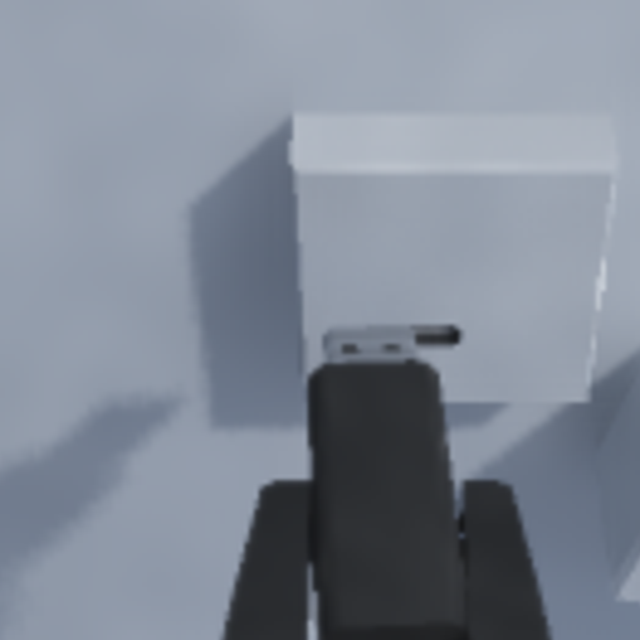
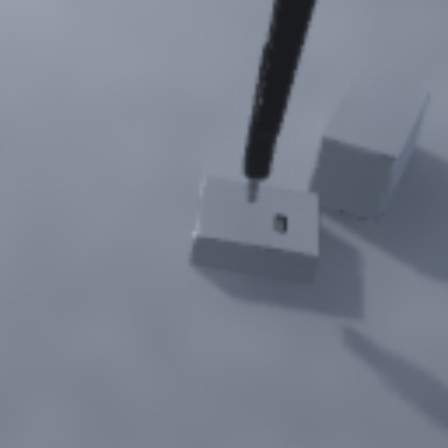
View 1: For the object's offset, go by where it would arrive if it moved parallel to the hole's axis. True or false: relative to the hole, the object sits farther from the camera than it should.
False
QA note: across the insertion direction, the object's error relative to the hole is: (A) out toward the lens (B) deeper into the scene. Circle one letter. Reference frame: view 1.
A
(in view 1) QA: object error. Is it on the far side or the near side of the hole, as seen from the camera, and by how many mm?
Near side, 8.9 mm
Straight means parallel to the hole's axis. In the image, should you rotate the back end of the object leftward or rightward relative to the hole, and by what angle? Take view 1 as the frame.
Leftward, 3°
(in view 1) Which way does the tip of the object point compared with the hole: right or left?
Left
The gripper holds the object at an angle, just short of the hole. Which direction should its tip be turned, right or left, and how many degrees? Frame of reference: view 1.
Right, 3 degrees
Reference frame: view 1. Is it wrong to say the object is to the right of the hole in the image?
Yes
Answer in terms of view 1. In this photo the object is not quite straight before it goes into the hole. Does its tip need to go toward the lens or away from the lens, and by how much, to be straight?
Toward the lens, 2°
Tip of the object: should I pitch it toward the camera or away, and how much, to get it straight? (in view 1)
Toward, 2°
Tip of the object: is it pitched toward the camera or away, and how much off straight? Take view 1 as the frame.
Away, 2°
